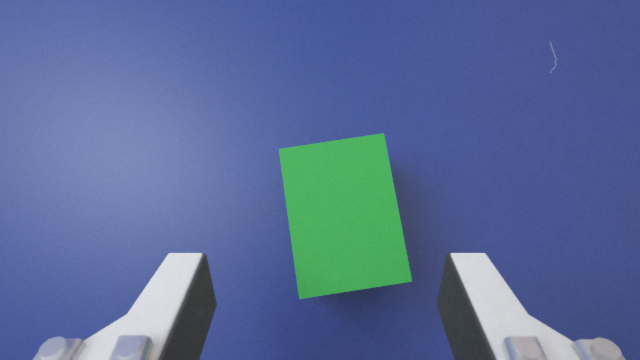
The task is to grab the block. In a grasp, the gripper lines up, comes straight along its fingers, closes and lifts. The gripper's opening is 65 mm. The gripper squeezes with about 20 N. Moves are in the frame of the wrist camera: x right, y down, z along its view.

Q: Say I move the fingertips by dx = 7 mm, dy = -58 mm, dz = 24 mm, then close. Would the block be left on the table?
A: Yes.

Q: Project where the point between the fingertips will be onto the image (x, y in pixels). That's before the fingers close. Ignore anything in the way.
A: [345, 94]
